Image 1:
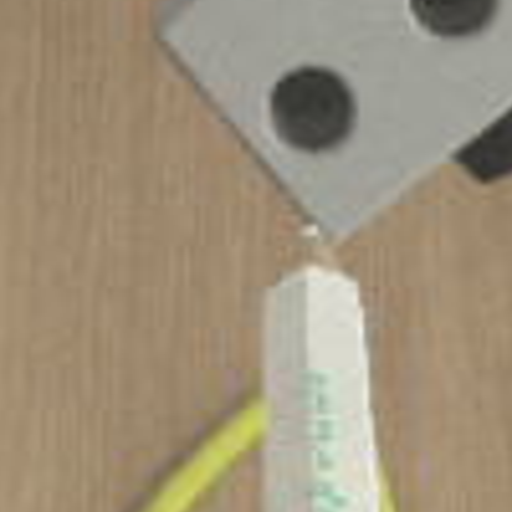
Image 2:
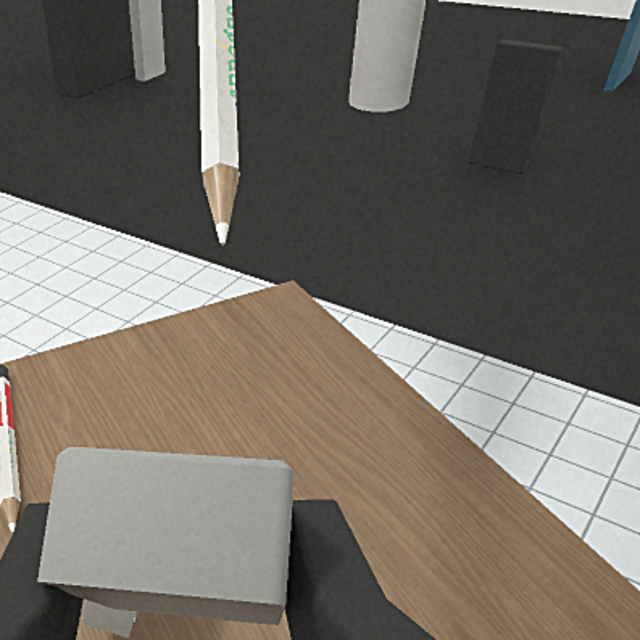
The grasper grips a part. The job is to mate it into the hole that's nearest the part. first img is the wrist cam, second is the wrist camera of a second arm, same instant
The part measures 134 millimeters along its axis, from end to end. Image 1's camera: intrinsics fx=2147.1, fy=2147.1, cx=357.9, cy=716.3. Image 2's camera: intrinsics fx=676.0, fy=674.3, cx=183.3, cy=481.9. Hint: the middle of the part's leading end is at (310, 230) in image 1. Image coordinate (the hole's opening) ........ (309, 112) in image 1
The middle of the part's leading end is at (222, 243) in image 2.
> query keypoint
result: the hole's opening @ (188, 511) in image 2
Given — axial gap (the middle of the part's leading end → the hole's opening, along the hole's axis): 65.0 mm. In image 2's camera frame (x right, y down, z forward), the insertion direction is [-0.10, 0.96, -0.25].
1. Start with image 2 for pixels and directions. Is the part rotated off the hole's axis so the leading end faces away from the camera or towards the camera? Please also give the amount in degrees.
3 degrees towards
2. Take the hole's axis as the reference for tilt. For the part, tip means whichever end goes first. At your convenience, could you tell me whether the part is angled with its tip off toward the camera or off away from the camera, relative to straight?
Toward
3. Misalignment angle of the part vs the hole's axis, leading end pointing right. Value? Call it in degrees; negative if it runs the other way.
+6
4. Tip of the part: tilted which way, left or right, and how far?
6° to the right
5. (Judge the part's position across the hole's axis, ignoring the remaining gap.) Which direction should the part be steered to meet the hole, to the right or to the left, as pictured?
It should be steered to the left.
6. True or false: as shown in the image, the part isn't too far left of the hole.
True
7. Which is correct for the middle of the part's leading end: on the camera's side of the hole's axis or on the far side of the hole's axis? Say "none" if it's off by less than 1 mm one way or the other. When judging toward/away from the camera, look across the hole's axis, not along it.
Camera's side
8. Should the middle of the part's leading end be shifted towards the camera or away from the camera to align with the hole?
Away
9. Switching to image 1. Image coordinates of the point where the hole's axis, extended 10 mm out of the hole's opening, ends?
(307, 132)
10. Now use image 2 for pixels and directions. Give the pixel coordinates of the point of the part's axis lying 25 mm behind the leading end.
(220, 158)
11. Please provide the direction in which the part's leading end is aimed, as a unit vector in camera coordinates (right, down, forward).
[0.01, 0.95, -0.30]
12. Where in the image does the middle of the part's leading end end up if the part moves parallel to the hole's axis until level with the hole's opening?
(195, 508)
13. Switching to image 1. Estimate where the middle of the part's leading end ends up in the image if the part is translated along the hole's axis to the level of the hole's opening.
(323, 80)
